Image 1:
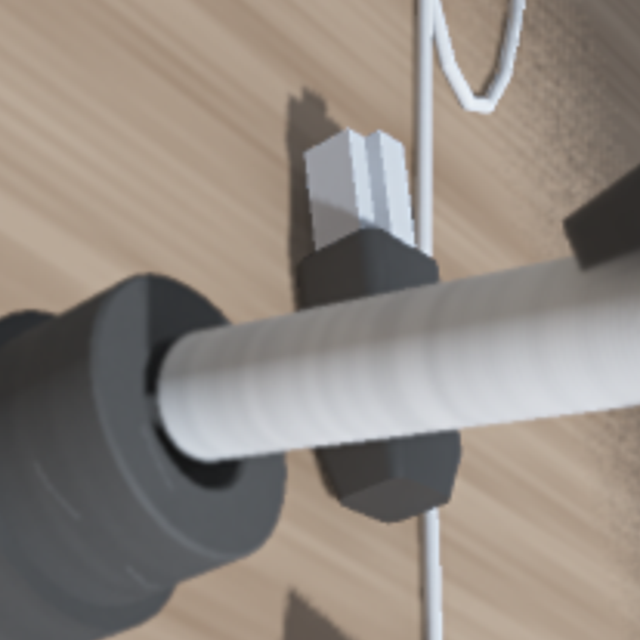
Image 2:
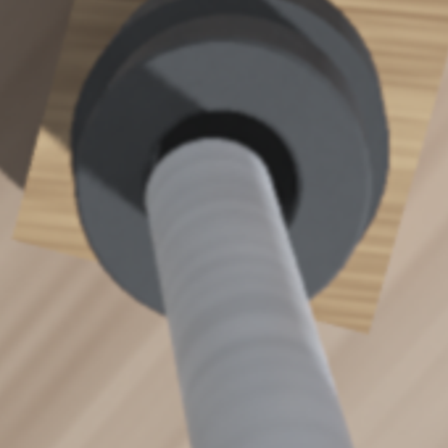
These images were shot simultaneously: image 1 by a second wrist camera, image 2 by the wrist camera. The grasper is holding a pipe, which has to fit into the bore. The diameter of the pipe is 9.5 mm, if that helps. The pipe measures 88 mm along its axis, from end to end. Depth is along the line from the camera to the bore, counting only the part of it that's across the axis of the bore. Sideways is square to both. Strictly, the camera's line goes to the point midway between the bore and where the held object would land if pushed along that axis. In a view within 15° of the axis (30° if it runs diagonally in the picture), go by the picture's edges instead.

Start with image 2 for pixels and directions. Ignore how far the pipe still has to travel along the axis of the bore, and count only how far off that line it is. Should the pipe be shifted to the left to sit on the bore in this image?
No
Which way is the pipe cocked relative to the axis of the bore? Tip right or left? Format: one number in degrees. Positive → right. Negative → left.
-10
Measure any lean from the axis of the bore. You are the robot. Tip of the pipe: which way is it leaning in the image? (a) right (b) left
b
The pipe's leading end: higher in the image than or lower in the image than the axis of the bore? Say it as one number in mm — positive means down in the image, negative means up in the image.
0
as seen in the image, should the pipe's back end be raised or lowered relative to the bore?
it should be raised.
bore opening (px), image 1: (196, 414)
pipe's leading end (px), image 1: (206, 395)
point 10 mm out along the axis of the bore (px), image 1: (303, 364)
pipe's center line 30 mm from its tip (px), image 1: (528, 342)
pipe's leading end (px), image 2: (208, 195)
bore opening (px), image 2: (222, 185)
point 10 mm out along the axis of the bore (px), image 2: (214, 218)
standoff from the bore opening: 2 mm
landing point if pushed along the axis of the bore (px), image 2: (209, 189)
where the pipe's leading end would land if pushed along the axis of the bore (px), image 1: (189, 403)
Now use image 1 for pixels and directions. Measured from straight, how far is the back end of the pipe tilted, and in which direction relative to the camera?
16°, toward the camera
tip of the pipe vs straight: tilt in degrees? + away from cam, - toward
+16°
